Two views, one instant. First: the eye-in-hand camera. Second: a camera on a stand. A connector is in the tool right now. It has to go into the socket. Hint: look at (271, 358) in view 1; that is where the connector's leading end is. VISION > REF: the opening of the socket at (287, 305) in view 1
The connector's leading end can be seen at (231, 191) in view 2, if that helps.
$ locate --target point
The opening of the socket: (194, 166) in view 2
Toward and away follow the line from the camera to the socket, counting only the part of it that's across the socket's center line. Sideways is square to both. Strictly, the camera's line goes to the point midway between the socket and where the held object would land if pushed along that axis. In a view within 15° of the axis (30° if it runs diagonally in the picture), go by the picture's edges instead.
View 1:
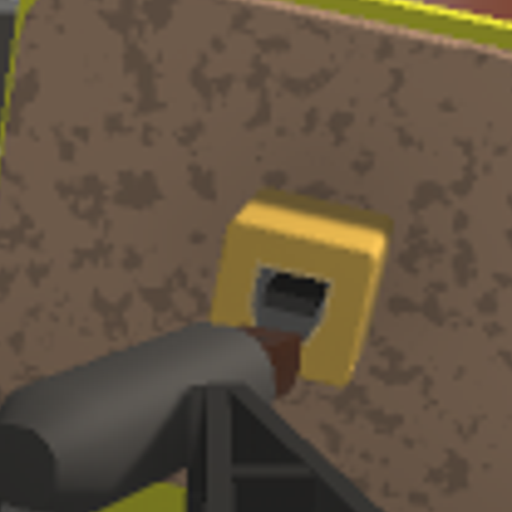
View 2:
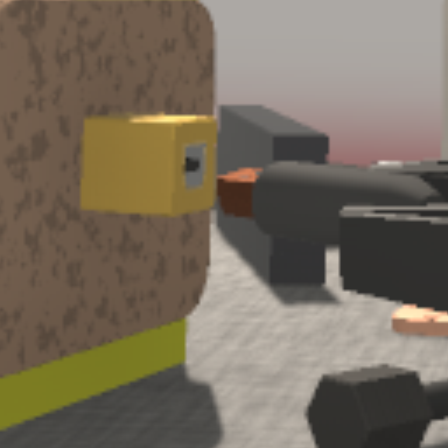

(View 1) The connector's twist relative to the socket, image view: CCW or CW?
CCW
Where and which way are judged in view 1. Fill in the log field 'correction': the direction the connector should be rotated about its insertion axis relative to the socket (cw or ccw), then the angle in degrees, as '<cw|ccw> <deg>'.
cw 11
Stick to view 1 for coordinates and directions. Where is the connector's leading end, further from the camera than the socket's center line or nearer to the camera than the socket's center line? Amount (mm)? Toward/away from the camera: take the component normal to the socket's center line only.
further, 4 mm
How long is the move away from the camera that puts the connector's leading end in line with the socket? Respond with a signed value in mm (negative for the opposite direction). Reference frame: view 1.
-4
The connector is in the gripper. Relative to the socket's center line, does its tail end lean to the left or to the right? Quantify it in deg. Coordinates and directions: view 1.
left, 18 degrees
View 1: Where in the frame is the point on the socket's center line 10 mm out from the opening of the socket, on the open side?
(273, 328)
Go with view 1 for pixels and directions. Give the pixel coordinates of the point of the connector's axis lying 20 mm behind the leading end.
(182, 396)
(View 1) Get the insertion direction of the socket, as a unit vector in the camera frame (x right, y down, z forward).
[0.21, -0.31, 0.93]
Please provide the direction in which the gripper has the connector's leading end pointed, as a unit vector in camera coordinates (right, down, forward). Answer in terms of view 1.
[0.50, -0.22, 0.84]
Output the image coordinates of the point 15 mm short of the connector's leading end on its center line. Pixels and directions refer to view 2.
(288, 199)
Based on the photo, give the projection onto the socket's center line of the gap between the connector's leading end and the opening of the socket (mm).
8 mm
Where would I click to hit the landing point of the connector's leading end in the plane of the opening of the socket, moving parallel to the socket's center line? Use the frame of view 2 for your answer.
(194, 189)
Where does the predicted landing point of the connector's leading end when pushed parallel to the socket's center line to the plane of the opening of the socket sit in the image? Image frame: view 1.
(283, 339)
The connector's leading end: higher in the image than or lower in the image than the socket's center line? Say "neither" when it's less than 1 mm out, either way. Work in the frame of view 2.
lower
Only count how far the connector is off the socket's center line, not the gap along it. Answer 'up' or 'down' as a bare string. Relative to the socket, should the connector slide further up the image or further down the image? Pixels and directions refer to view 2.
up
